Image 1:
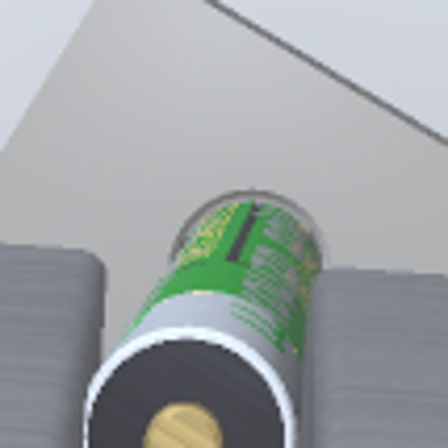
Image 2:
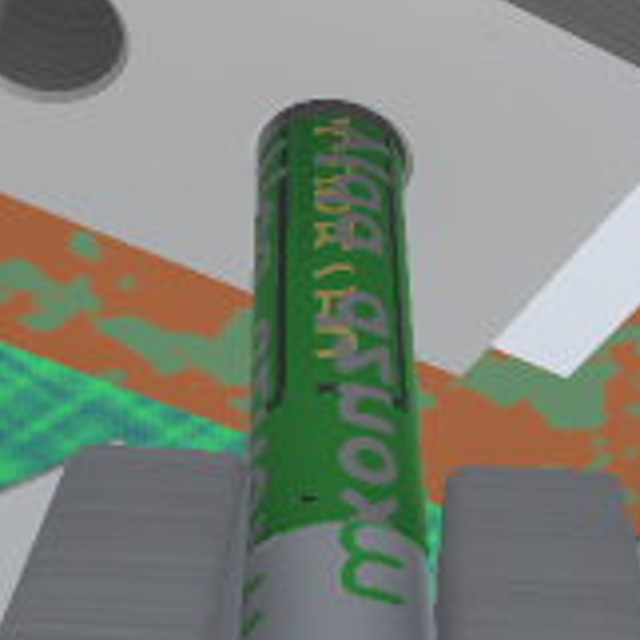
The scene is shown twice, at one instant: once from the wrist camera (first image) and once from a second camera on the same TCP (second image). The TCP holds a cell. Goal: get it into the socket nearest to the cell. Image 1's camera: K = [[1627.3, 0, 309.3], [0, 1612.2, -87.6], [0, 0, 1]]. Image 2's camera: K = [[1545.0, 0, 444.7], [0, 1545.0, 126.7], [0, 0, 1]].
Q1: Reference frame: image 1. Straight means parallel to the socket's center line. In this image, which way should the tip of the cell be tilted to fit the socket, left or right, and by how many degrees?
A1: Left, 5 degrees

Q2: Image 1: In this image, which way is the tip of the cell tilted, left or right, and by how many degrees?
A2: Right, 5 degrees

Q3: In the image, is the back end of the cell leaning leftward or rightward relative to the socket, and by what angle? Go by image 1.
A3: Leftward, 5°
